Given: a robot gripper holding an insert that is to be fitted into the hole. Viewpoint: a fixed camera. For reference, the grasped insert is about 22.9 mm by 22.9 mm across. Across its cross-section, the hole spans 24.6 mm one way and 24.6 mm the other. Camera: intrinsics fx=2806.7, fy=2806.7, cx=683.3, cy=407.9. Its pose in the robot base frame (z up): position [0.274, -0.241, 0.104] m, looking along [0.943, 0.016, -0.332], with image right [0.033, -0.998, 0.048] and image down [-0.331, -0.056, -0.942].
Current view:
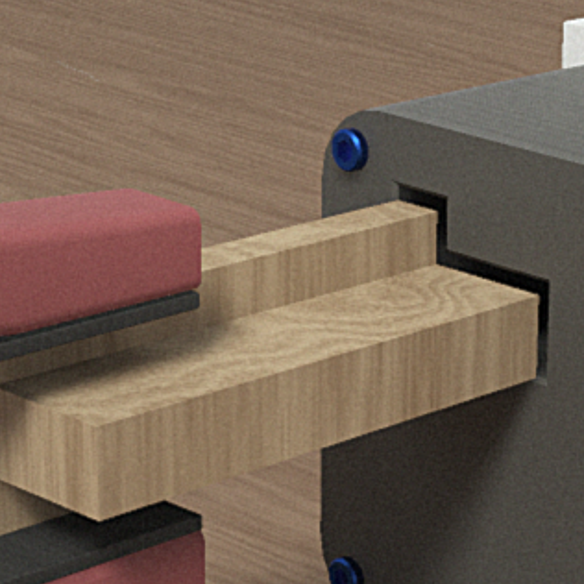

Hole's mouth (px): (467, 308)
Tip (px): (465, 314)
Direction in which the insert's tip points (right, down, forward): [0.64, -0.23, 0.73]
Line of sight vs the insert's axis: 46°

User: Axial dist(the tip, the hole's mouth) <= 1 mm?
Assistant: Yes
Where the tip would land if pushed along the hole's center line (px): (466, 313)
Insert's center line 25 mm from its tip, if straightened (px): (309, 359)

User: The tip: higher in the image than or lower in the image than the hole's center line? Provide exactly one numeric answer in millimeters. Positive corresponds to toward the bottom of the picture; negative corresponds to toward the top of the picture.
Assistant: 0.6

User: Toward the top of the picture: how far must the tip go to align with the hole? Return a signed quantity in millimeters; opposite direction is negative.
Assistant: 0.6

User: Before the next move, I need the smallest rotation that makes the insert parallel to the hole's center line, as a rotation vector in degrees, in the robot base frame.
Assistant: [0, 0, 0]

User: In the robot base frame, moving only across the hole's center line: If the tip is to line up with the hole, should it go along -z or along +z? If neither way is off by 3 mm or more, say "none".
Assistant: none

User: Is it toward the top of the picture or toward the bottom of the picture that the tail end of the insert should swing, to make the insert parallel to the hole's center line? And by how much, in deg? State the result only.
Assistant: 0°

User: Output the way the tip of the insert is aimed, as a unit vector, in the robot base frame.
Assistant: [0.79, -0.61, 0.00]

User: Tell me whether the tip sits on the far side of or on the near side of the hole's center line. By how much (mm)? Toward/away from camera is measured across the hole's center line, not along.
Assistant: Far side, 0.4 mm

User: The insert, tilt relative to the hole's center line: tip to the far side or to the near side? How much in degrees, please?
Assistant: 0°

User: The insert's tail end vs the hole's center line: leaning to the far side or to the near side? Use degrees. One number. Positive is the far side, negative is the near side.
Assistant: 0
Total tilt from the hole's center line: 0°
